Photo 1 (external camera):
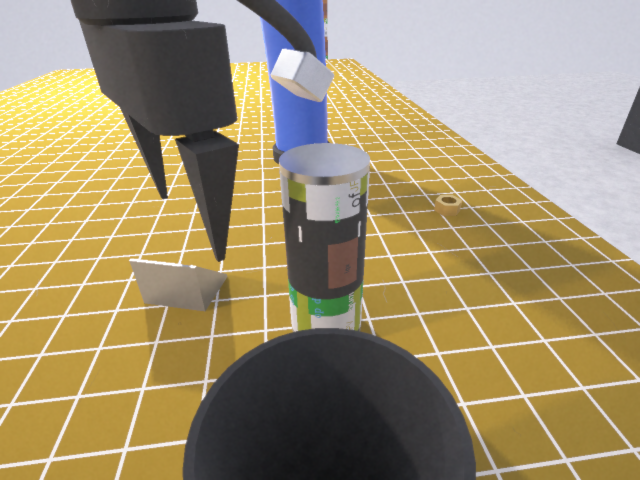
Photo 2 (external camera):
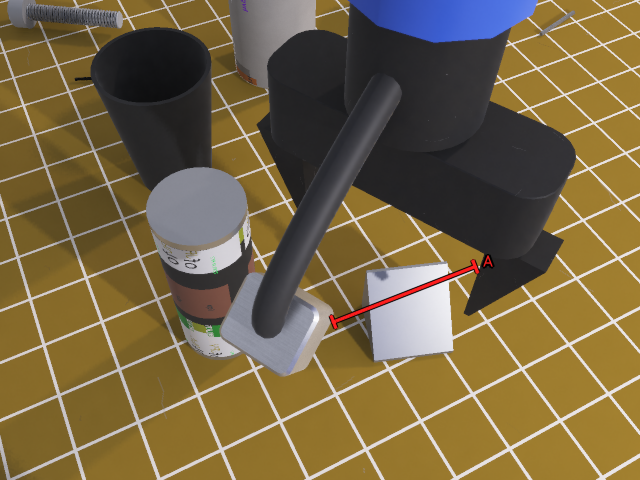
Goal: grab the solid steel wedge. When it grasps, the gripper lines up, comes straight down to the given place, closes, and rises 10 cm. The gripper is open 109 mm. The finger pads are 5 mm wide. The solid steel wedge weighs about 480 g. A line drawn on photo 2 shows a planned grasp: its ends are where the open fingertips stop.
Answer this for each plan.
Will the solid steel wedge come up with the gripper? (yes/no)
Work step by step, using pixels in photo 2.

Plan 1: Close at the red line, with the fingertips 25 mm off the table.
Open fingertips: (333, 321) and (475, 266)
Way in: clear.
The fingers overlap it by 19 mm from their tips.
Width at the pads: 57 mm
Once gripped, the pads press on it about 5° from head-on.
Weight: about 480 g
Center of mass: (406, 308), 9 mm horizontally from the middle of where it's gripped
The pads can hold that.
Answer: yes
